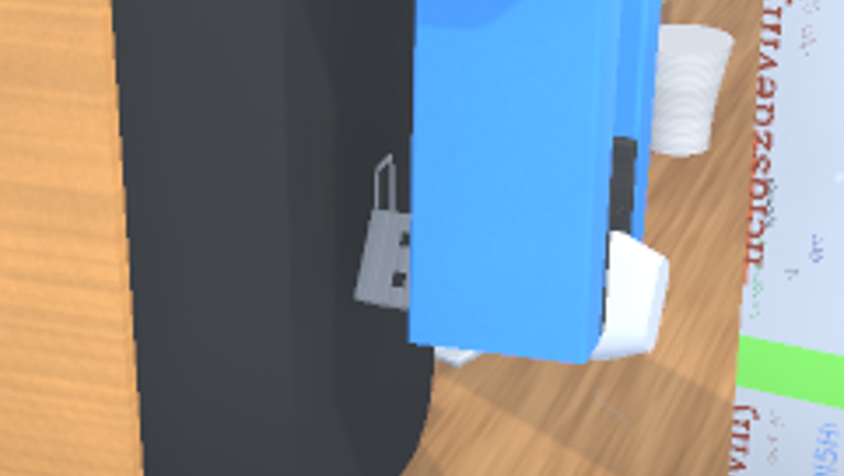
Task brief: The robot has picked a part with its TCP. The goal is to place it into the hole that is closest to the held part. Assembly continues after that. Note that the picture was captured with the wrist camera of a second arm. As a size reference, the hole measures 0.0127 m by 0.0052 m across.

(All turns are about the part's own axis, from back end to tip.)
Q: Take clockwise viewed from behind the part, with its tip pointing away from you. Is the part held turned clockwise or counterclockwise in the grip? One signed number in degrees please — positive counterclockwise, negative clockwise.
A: -24

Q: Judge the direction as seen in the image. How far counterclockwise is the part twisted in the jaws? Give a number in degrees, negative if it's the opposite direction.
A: -24

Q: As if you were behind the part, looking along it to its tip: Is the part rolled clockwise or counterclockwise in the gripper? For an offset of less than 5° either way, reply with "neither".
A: Clockwise

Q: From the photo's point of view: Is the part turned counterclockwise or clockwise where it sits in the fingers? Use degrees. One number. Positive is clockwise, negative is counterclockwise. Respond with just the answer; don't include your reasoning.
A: 24
